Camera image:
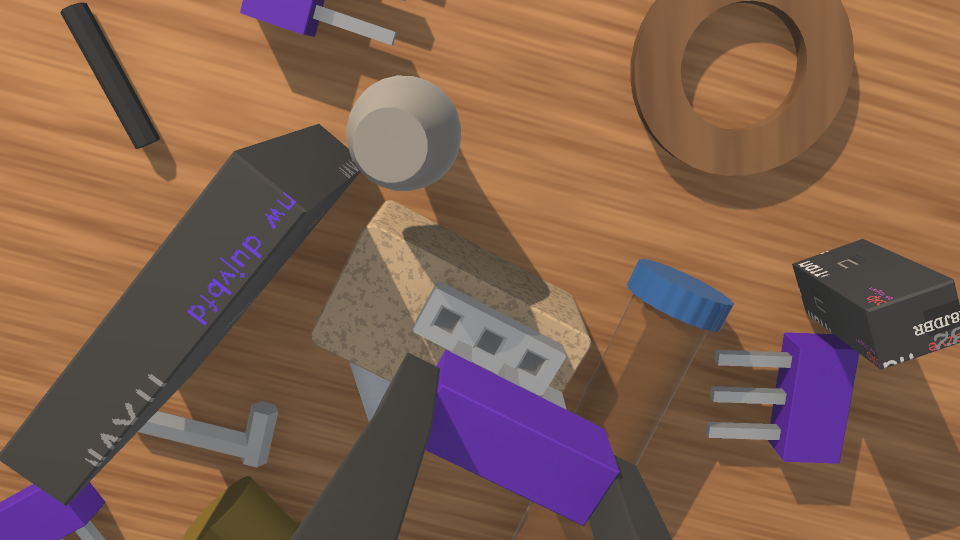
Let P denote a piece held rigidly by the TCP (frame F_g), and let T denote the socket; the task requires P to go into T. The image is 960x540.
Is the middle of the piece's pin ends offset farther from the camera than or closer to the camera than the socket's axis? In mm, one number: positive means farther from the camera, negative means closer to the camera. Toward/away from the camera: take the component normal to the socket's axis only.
3.0
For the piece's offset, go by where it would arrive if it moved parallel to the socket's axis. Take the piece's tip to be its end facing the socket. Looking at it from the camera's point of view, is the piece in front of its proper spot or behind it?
behind
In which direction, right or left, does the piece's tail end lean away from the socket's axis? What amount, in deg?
right, 0.3°
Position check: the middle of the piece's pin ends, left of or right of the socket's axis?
right
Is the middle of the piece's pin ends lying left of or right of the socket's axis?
right
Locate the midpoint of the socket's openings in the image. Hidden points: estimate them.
(489, 343)
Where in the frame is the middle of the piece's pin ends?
(507, 372)
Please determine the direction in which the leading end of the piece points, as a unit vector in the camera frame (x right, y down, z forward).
[0.00, -0.26, 0.96]
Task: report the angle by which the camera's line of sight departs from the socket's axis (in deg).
20.8°
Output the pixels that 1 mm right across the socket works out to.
4.0
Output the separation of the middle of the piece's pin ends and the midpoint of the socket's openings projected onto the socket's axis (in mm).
11.8 mm
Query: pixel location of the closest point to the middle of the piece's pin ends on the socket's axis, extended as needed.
(490, 361)
